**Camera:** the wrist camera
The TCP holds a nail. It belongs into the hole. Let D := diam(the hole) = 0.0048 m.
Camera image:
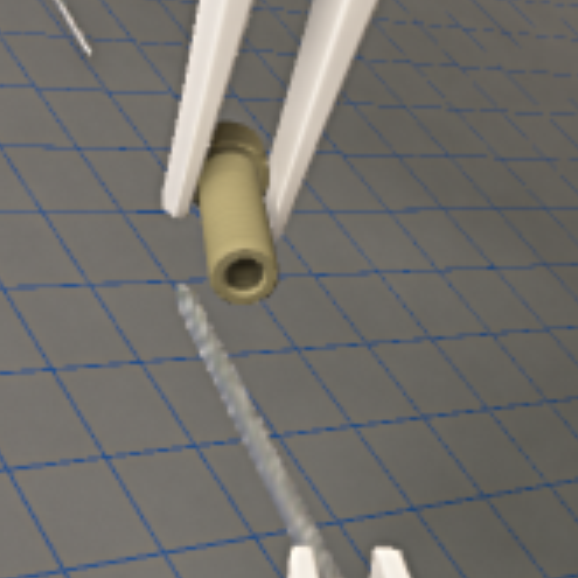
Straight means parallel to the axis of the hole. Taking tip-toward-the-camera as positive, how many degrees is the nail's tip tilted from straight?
-3 degrees
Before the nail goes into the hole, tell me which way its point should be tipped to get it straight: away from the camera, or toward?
Toward
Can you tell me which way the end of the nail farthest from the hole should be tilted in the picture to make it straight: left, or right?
Left
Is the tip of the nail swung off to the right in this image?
No.
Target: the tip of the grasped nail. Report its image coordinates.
(179, 285)
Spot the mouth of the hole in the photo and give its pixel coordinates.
(244, 276)
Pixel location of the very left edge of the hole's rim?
(225, 279)
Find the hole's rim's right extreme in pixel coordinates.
(263, 274)
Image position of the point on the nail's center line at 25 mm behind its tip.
(228, 382)
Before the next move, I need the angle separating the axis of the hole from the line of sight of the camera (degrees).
32 degrees
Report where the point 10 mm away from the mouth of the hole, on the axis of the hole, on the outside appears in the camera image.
(251, 319)
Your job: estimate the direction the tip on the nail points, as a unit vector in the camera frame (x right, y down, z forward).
[-0.18, -0.39, 0.90]
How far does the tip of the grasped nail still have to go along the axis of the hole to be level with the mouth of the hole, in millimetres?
1.6 mm
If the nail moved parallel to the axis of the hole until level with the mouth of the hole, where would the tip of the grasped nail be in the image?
(178, 278)
